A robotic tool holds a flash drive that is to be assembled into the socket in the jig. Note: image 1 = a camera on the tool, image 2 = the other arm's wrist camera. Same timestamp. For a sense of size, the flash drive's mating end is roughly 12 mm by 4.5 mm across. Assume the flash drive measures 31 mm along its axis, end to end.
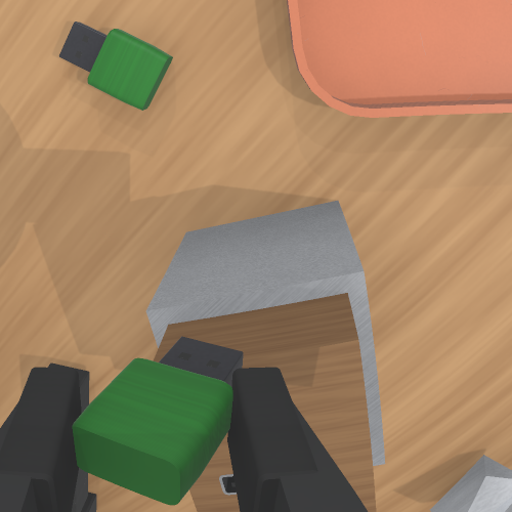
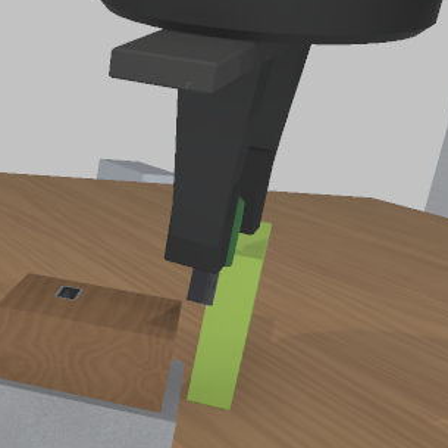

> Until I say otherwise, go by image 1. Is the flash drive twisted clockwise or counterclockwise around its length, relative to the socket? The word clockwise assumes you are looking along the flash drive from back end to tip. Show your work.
Across its tip, its midline runs from [181, 345] to [243, 361]
Matched to the socket, that would run from [182, 353] to [242, 353]
So it's rolled about 16° clockwise
Answer: clockwise
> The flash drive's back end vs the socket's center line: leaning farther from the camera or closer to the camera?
farther
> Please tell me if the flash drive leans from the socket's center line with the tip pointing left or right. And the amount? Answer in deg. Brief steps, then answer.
Tip at [211, 353]
30 mm back along its center line: [125, 462]
If it were straight, that would be at [182, 468]
The difference has a component of 58.9 px left
At about 7.29 px/mm, that's 58.9 / 7.29 = 8.1 mm
Its back end leans asin(8.1 / 30) = 16° that way, so its tip points right
Answer: right, 16°
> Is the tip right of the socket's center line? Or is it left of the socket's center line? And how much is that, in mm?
left, 11.8 mm
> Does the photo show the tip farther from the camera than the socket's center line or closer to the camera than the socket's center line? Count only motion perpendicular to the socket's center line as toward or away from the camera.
closer
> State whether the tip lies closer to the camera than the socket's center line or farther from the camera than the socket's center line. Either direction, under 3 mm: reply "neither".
closer
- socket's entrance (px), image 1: [252, 482]
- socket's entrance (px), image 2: [68, 292]
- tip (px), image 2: [199, 303]
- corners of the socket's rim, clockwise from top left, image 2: [64, 286], [80, 289], [73, 299], [56, 296]
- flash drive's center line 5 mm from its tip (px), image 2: [203, 285]
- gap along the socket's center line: 4.0 mm
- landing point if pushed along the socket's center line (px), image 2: [196, 316]
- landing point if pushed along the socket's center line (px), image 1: [214, 342]
